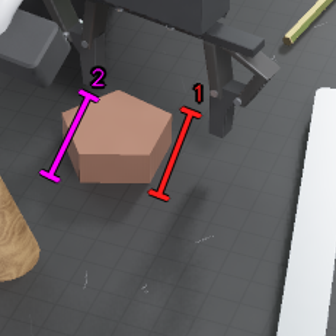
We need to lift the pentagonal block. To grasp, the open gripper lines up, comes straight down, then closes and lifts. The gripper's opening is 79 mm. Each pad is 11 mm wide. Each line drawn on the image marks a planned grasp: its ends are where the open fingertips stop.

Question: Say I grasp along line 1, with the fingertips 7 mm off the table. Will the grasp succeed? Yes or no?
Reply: No
